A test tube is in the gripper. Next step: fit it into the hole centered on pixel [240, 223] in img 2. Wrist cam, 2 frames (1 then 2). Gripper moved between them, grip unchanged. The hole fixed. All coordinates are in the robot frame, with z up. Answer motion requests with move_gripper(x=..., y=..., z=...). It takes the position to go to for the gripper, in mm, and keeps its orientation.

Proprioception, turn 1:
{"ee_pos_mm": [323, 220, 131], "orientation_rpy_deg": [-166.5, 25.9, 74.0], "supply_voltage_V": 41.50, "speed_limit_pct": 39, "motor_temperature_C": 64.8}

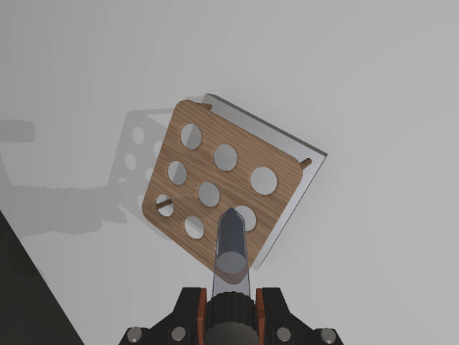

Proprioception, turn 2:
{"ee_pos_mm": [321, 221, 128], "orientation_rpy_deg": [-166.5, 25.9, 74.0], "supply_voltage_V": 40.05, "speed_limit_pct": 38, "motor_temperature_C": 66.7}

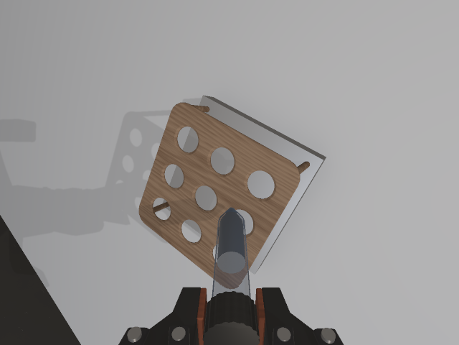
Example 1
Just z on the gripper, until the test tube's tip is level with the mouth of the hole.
move_gripper(x=321, y=221, z=122)
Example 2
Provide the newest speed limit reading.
38%
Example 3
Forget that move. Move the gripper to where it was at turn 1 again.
move_gripper(x=323, y=220, z=131)
